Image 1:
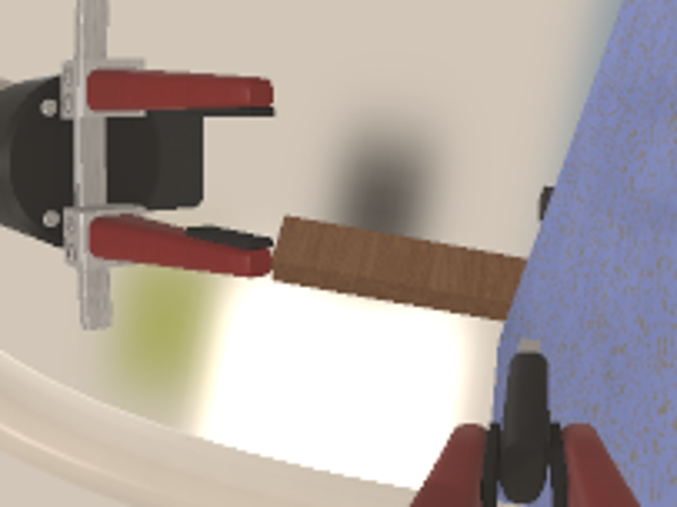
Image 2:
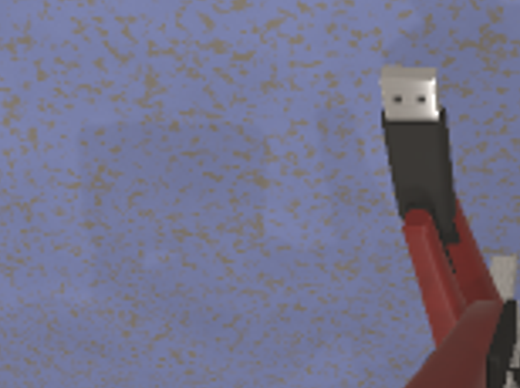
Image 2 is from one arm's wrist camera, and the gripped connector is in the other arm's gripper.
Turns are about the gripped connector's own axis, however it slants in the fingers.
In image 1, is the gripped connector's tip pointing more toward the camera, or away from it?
away
